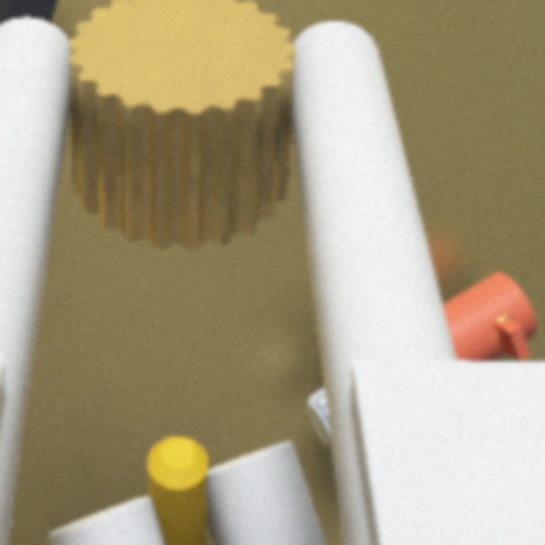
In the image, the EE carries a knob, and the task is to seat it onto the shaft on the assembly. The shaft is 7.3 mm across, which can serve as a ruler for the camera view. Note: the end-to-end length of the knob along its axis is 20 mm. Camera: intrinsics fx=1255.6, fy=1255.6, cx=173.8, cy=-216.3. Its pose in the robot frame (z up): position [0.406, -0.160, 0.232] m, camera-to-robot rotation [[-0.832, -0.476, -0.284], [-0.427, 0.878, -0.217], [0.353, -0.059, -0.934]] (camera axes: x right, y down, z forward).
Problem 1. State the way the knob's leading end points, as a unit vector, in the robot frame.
[-0.54, 0.74, -0.39]

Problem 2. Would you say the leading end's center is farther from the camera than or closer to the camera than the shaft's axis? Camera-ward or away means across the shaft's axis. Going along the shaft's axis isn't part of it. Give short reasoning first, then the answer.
Leading end at (180, 174), shaft at (178, 453)
Gap along the axis ≈ 21.2 mm
Pushed straight on, it lands at (179, 301)
Its miss has a component of 151.1 px farther from the camera
Scale that way ≈ 6.2 px/mm
Offset = 151.1 / 6.2 = 24.4 mm
Answer: farther

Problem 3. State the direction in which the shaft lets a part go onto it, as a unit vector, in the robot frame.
[-0.54, 0.74, -0.39]
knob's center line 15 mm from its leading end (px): (181, 77)
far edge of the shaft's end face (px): (178, 438)
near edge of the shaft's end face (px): (177, 468)
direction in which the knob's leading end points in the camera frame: [-0.01, 0.93, 0.36]
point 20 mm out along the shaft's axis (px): (179, 322)
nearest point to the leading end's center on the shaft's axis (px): (179, 313)
